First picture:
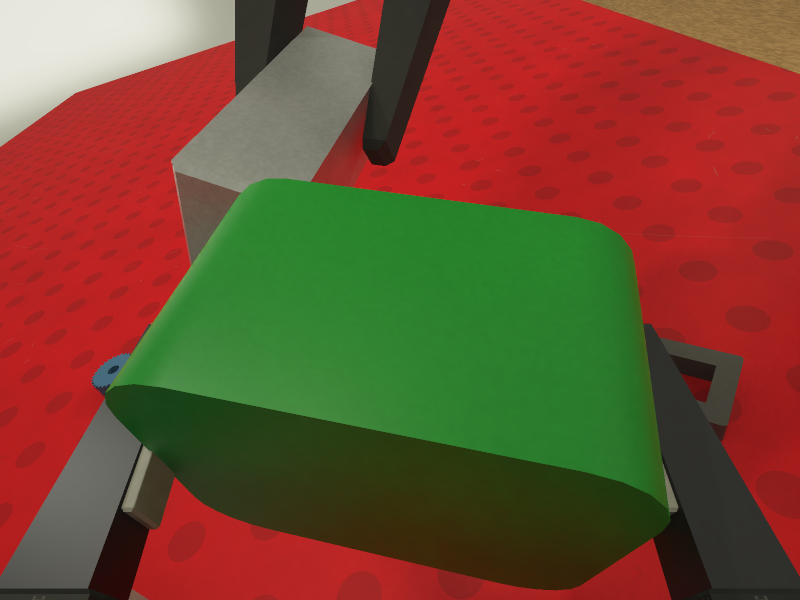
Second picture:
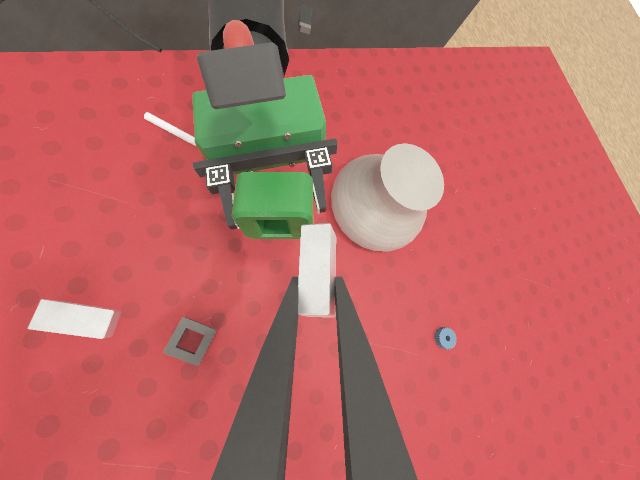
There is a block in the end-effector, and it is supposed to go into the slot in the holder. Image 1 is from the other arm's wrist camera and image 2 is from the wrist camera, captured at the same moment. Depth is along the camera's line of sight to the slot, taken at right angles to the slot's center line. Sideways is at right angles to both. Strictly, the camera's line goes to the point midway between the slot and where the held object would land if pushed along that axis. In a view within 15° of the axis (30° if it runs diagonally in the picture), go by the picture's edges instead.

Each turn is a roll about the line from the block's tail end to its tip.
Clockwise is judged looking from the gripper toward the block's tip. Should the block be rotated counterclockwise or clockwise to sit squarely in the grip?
clockwise
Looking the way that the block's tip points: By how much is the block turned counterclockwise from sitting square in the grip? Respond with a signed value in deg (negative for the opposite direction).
12
